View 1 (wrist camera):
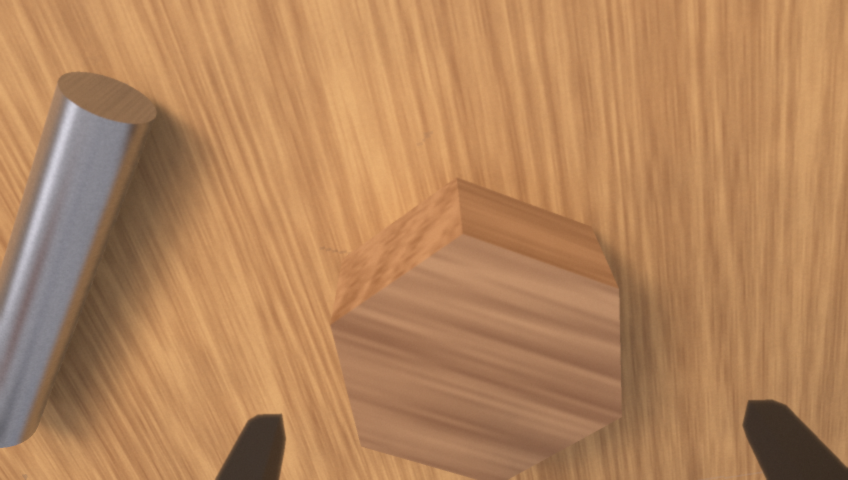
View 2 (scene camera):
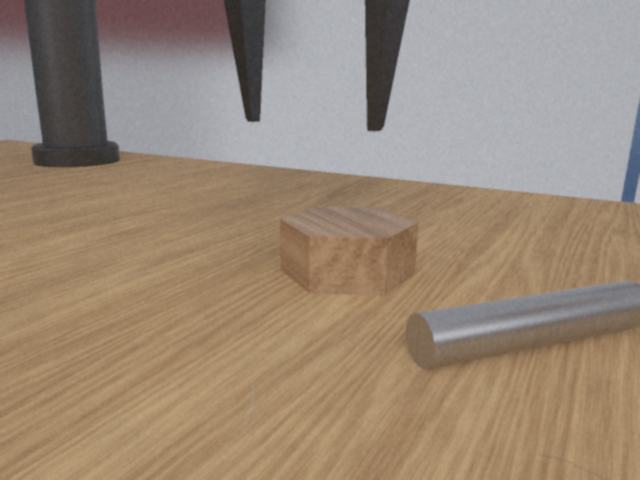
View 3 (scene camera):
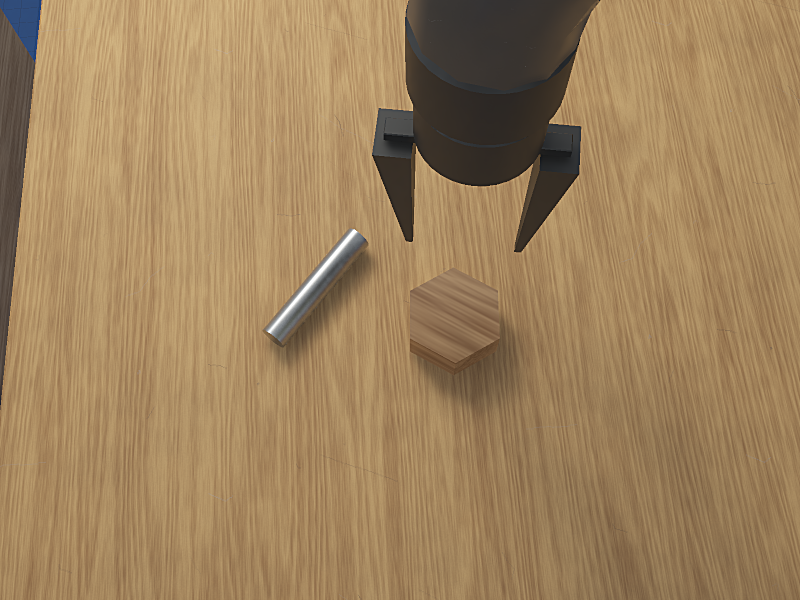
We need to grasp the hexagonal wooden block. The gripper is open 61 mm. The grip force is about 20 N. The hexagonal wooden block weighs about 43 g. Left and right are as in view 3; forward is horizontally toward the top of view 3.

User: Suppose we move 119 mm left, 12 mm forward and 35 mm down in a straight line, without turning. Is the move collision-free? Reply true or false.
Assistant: true
